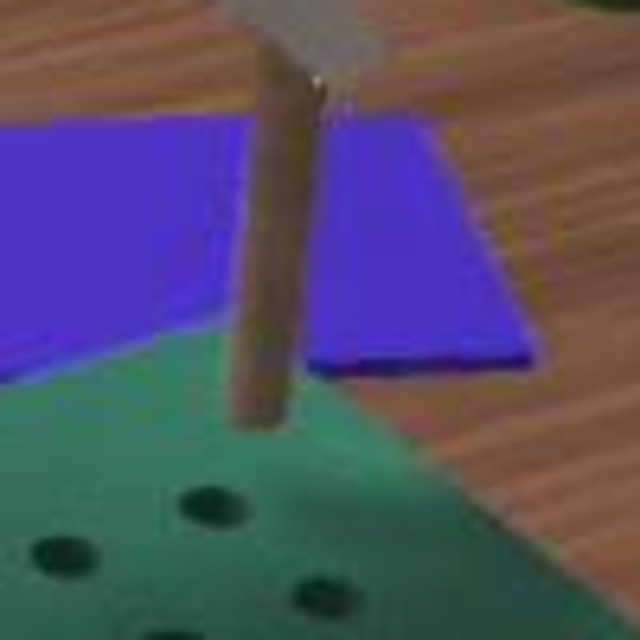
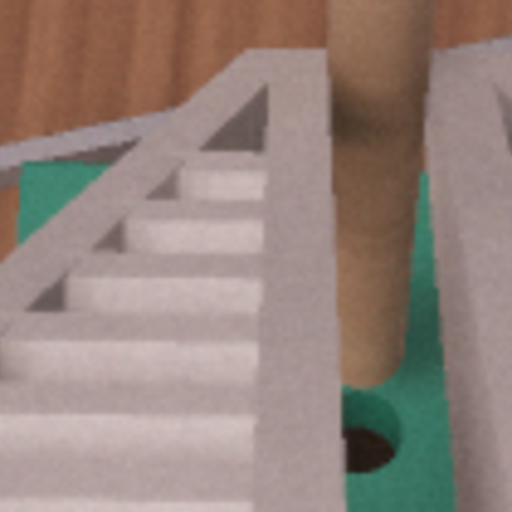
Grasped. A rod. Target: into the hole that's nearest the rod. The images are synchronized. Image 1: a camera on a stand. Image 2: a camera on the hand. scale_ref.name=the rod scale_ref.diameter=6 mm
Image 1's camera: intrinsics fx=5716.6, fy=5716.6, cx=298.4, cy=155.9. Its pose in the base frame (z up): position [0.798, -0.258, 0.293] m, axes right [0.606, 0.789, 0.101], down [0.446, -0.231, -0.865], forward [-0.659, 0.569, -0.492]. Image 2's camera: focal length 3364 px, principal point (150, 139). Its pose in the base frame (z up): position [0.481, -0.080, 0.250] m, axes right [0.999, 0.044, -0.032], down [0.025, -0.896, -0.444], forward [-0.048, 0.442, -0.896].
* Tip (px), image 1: (251, 417)
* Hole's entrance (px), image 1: (215, 507)
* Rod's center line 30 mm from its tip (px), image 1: (286, 111)
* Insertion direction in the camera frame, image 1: [-0.10, 0.86, 0.49]
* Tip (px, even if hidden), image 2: (360, 350)
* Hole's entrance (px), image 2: (358, 432)
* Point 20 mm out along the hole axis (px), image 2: (365, 321)
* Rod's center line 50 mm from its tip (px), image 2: (382, 7)
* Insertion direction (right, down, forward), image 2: [0.03, 0.44, 0.90]
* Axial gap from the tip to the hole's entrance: 8 mm
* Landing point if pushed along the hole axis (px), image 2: (358, 394)
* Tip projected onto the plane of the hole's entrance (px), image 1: (242, 497)
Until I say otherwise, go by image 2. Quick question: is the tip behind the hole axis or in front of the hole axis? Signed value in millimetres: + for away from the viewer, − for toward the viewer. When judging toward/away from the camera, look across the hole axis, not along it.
3
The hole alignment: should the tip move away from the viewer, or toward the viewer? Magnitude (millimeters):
Toward, 3 mm
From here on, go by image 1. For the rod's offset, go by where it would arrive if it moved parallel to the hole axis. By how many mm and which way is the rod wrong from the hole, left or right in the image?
2 mm right
